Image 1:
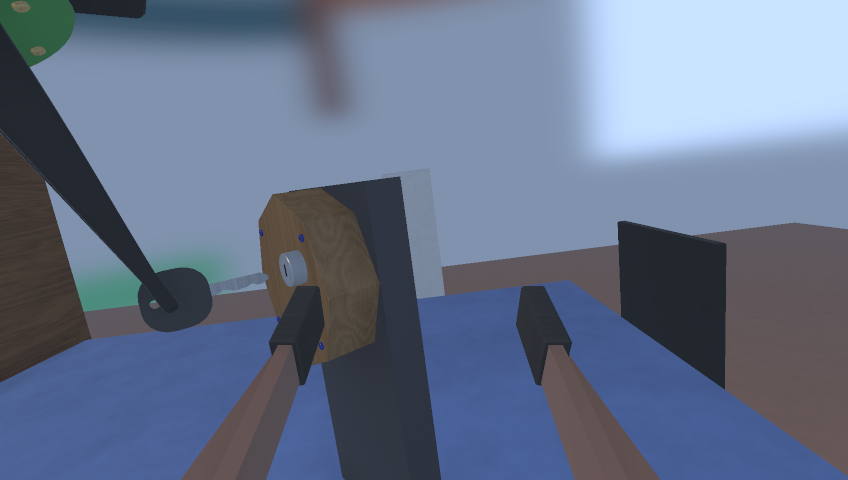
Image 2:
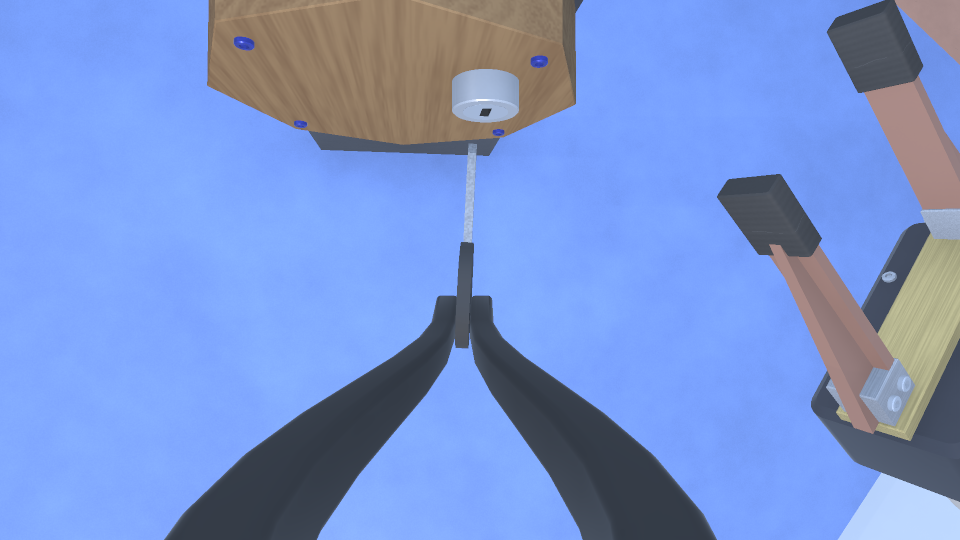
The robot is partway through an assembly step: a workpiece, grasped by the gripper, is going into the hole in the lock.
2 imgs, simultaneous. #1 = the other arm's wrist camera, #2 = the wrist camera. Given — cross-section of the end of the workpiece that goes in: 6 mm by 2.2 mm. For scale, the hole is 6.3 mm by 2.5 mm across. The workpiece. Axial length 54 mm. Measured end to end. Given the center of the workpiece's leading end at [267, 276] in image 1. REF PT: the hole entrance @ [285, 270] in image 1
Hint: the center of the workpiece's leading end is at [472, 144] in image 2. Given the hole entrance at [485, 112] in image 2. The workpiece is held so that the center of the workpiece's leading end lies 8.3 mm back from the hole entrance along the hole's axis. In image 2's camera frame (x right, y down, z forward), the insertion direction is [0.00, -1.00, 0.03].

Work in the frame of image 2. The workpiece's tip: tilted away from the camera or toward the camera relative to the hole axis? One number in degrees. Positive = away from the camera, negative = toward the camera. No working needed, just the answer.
0

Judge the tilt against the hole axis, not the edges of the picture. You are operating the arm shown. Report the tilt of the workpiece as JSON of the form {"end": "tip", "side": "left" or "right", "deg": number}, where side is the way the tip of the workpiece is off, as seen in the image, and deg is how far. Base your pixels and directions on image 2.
{"end": "tip", "side": "right", "deg": 3}

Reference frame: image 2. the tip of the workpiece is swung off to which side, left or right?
right

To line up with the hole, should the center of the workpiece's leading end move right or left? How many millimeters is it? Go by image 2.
Right, 3.3 mm

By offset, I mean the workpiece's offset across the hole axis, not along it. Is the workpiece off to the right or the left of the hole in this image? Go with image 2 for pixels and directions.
The left

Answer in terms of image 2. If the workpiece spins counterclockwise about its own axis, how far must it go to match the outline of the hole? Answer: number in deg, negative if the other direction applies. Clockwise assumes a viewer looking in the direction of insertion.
-8

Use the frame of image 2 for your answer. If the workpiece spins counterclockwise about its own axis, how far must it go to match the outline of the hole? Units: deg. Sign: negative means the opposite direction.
-8
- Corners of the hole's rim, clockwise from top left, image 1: [283, 264], [285, 264], [287, 276], [285, 276]
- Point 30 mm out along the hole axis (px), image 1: [222, 286]
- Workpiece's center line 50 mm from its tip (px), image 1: [150, 305]
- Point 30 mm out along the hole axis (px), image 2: [485, 225]
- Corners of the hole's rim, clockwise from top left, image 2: [482, 108], [491, 108], [488, 116], [479, 116]
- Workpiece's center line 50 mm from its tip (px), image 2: [463, 332]
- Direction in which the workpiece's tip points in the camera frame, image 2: [0.05, -1.00, 0.03]
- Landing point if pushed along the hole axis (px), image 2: [472, 113]
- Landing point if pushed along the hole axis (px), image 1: [283, 272]

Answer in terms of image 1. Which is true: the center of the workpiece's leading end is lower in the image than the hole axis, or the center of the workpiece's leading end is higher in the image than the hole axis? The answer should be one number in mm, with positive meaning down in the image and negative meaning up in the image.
0.9
